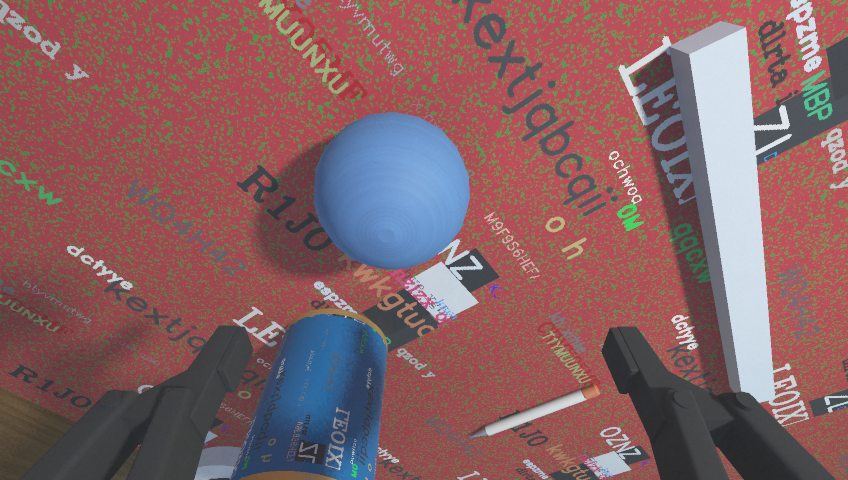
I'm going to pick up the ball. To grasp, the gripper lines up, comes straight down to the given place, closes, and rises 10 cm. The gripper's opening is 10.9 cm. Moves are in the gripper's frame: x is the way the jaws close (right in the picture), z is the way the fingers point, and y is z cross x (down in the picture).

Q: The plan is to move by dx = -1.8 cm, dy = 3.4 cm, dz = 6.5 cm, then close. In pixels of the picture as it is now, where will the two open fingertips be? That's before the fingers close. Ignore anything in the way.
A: (276, 282) and (501, 283)

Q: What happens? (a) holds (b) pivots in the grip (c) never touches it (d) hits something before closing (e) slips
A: c

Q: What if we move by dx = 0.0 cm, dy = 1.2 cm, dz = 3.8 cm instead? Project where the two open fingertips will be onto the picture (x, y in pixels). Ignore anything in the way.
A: (290, 285) and (564, 285)

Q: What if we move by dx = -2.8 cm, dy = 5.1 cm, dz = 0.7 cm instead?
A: (217, 412) and (495, 413)
